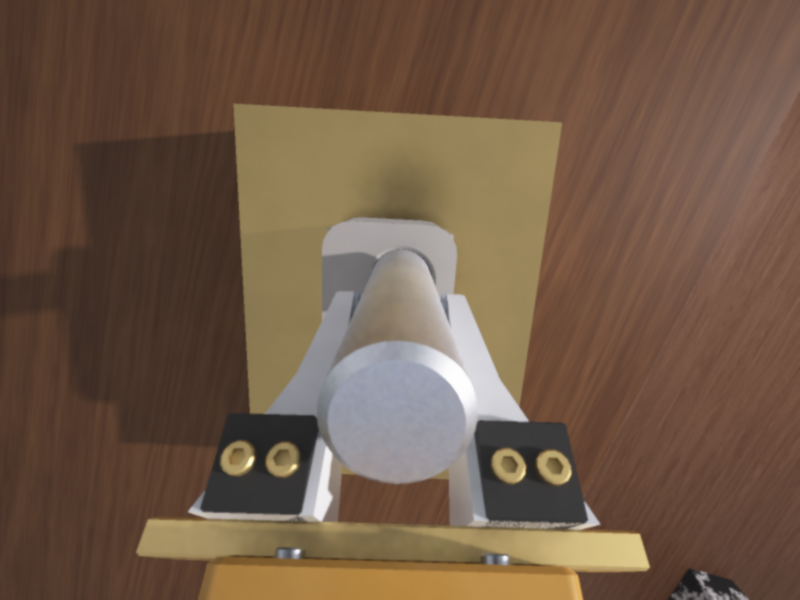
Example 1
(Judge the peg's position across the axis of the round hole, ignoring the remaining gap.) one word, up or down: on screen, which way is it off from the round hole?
up
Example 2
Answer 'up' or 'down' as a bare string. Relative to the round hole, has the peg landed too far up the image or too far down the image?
up
